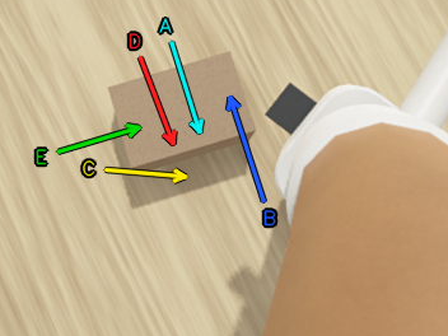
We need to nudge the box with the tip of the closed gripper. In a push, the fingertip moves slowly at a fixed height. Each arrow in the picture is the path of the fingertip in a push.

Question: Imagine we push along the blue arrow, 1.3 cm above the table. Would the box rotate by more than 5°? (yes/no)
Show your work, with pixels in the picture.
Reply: The push goes from [263, 200] to [230, 98].
In the picture, it goes mostly up.
The center of mass is at [182, 115].
The push's line passes right of the center of mass.
Pushing up, right of the center of mass, turns it counterclockwise.
Answer: yes
